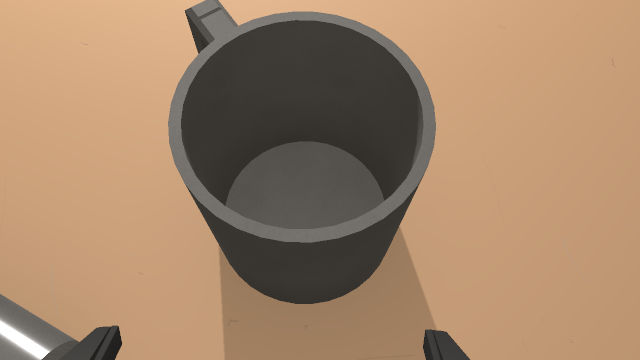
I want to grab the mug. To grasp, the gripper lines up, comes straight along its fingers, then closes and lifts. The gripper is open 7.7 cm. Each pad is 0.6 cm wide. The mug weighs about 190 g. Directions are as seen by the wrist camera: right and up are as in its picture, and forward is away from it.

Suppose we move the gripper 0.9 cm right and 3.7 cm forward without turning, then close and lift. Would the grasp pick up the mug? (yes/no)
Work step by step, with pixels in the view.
Open fingertips: (193, 298) and (428, 301)
Their height above the table: 3.6 cm
Way in: clear.
Between the pads: nothing. They close 0.5 cm short of it.
Answer: no

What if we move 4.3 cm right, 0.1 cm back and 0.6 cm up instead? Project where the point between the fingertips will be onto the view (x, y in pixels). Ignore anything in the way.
(444, 314)

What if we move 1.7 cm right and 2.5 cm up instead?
(339, 238)

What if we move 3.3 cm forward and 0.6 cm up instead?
(282, 284)

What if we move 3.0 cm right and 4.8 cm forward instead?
(370, 293)

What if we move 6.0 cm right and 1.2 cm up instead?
(507, 290)

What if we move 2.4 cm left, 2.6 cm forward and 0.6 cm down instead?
(203, 327)
